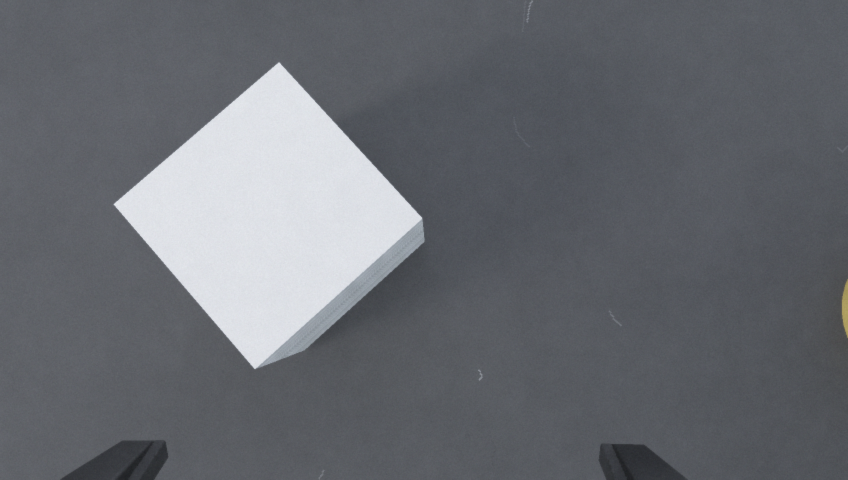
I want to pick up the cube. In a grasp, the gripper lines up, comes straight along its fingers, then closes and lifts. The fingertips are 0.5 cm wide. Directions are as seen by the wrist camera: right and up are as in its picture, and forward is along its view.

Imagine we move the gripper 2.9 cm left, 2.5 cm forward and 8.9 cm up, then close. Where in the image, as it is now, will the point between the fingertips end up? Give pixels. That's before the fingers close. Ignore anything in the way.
(275, 62)

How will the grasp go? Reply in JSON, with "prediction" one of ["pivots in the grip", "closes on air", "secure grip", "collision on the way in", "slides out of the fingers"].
{"prediction": "closes on air"}

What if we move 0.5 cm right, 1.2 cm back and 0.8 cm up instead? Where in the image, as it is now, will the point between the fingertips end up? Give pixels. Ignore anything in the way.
(406, 428)

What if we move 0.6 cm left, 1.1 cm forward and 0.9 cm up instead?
(360, 392)

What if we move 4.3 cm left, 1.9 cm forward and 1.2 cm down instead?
(208, 468)
